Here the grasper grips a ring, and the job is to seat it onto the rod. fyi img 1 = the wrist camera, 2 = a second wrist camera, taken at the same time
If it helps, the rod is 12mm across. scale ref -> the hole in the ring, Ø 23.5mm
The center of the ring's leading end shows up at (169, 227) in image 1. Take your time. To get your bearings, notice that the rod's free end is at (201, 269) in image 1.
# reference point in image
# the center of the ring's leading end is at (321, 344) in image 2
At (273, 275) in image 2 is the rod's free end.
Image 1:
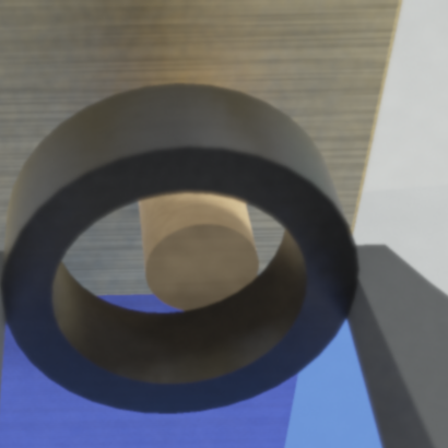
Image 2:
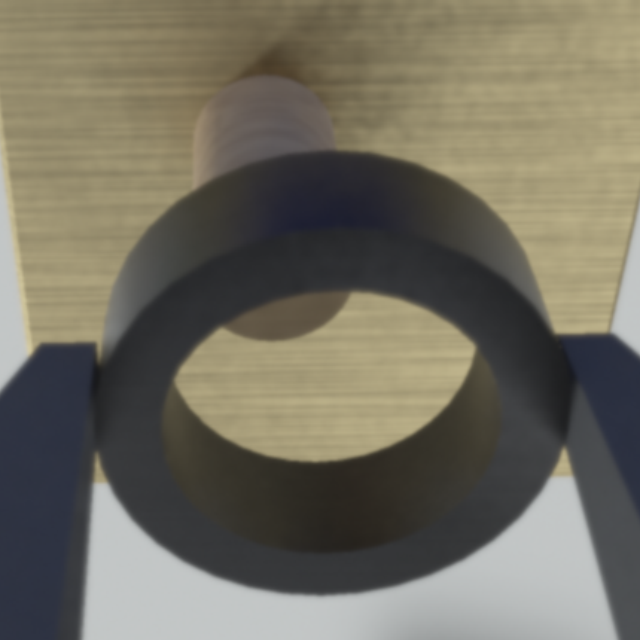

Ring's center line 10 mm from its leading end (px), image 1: (178, 293)
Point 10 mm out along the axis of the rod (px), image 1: (212, 334)
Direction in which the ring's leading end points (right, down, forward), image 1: [-0.02, -0.67, 0.75]
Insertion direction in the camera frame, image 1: [-0.01, -0.65, 0.76]
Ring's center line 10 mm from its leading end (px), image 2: (330, 428)
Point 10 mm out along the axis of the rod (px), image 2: (279, 358)
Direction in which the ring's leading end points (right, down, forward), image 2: [0.01, -0.62, 0.78]
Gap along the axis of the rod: 0.000 m
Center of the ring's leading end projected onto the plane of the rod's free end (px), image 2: (320, 340)
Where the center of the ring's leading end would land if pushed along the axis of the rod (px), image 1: (169, 224)
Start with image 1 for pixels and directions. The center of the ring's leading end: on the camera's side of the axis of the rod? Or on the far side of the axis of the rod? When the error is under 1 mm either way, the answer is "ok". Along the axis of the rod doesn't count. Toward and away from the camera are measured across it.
Camera's side
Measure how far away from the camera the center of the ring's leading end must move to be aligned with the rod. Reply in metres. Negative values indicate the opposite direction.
+0.007
